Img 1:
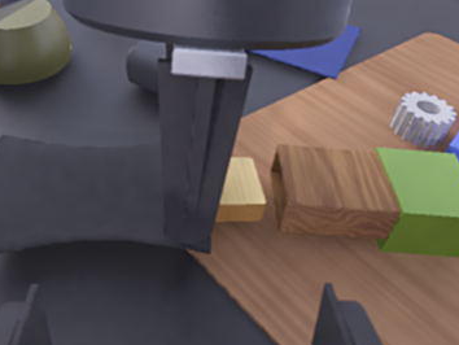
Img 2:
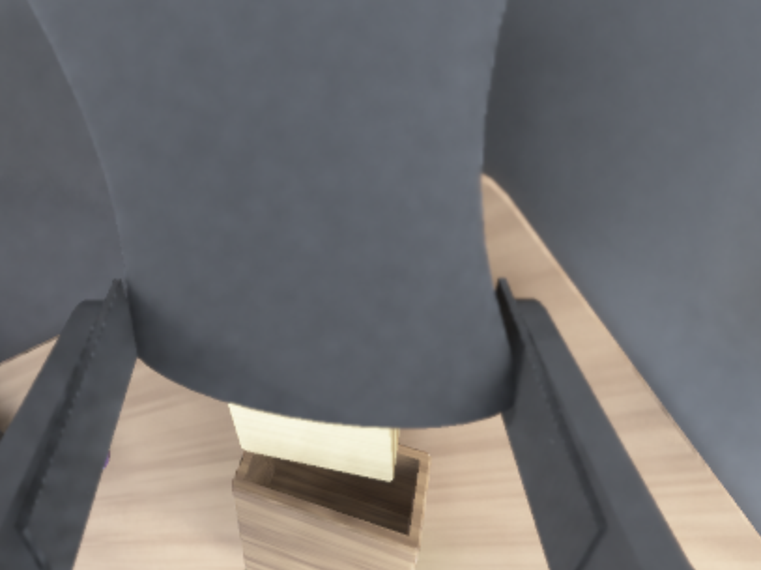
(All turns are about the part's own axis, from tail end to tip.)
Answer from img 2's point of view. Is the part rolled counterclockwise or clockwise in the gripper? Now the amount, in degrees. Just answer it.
Clockwise, 15°

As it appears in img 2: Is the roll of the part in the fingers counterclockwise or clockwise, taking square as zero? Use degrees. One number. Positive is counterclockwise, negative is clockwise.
-15

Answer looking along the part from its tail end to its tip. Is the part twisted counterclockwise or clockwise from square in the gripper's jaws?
Clockwise
